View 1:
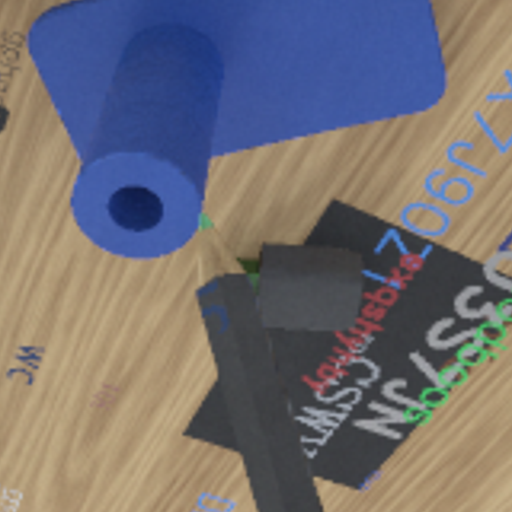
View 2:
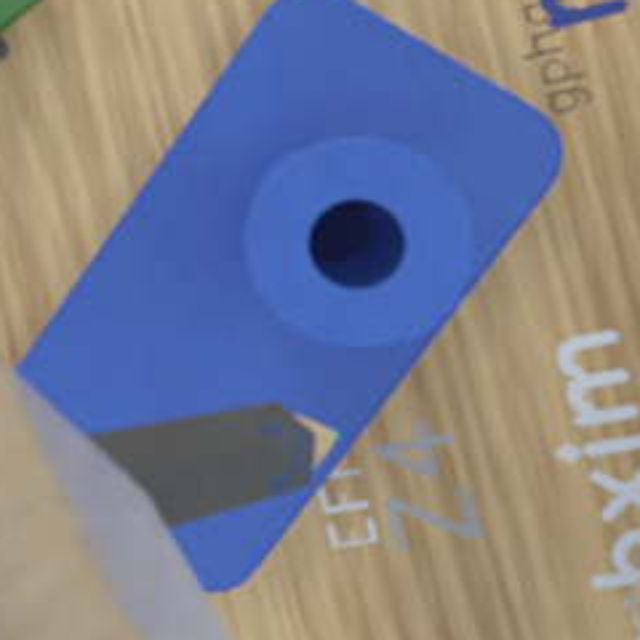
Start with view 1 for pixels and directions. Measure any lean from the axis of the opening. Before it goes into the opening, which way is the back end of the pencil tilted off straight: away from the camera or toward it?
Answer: The back end is tilted 15° away from the camera.
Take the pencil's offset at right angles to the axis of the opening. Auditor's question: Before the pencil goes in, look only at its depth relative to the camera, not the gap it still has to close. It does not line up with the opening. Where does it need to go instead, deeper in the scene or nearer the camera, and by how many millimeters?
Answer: Deeper in the scene, 14.5 mm
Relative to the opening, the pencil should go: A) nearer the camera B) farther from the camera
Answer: B
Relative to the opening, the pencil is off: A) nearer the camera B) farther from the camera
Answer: A
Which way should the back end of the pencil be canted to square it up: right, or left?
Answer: It should be canted left.
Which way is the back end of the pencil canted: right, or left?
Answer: It's canted right.
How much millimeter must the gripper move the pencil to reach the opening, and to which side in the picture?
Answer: 11.1 mm to the left
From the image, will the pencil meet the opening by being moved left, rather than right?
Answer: Yes
